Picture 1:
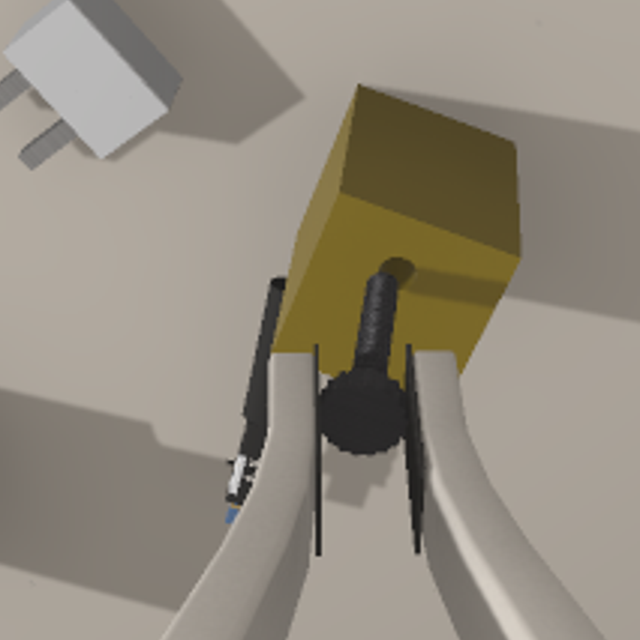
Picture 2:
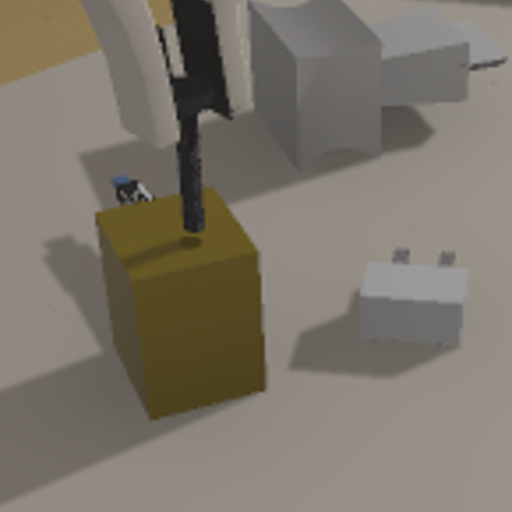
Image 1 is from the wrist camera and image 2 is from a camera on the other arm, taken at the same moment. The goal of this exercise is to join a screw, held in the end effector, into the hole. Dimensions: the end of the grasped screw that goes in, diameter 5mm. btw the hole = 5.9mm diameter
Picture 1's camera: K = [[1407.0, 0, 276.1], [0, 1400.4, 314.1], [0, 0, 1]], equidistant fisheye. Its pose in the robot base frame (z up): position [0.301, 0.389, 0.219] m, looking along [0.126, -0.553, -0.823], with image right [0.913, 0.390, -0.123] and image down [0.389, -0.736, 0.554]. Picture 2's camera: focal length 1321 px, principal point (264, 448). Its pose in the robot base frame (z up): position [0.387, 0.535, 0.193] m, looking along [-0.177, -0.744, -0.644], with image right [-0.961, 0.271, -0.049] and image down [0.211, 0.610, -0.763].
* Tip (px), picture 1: (382, 285)
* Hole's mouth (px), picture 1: (397, 273)
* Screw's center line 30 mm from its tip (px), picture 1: (364, 406)
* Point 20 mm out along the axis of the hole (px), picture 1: (390, 349)
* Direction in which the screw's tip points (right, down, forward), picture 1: [0.14, -0.55, 0.82]
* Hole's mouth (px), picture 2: (189, 242)
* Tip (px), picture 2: (194, 227)
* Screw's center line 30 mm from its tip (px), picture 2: (184, 101)
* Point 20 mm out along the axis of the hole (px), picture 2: (181, 161)
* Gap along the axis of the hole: 0.28 cm
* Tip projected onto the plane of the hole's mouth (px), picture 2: (195, 238)
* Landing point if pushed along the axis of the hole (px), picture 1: (383, 275)
